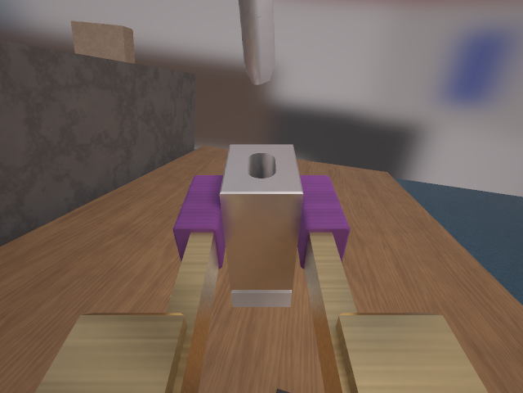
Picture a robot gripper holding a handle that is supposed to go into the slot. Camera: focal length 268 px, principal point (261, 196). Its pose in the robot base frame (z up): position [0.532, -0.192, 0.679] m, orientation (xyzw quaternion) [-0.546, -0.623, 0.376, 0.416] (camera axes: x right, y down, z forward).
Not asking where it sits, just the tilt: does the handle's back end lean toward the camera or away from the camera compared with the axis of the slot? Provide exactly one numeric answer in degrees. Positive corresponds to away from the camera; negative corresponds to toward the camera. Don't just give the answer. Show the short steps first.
If it were straight, the handle would be seen about 76° from end-on
It's seen about 77° from end-on
Its back end leans 77 - 76 = 1° away from the camera, so its leading end points toward the camera
Answer: 1
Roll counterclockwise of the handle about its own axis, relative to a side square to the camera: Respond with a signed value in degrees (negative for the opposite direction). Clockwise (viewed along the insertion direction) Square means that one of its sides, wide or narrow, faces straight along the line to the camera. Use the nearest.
-34
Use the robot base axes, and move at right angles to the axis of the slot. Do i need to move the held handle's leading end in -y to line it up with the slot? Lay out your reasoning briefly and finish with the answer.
Move right ≈ 0.0 mm, along [-0.06, 0.99, 0.11]
Move away from the camera ≈ -14.6 mm, along [-0.96, -0.08, 0.26]
y: 0.0 × 0.99 + -14.6 × -0.08 = 1.2 mm
Answer: No
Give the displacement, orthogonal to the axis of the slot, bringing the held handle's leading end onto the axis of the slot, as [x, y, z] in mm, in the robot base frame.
[14.0, 1.3, -3.8]
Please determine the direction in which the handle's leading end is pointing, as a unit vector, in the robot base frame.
[-0.25, 0.15, -0.96]
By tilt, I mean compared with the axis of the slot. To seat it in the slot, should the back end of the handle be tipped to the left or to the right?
right
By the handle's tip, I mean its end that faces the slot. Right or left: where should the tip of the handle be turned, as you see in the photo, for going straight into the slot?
left
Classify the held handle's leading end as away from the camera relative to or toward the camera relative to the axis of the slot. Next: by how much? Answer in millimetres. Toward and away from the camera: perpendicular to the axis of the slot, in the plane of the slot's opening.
14.6 mm away
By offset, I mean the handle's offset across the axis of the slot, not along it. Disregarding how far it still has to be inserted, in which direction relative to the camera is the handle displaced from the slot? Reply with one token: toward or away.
away
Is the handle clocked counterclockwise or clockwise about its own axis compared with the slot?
Clockwise
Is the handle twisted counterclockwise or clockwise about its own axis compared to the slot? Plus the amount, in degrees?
33 degrees clockwise
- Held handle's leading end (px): (261, 81)
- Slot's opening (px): (261, 164)
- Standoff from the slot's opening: 16.4 mm
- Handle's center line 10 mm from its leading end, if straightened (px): (261, 37)
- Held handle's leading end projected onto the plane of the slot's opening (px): (261, 139)
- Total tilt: 4 degrees
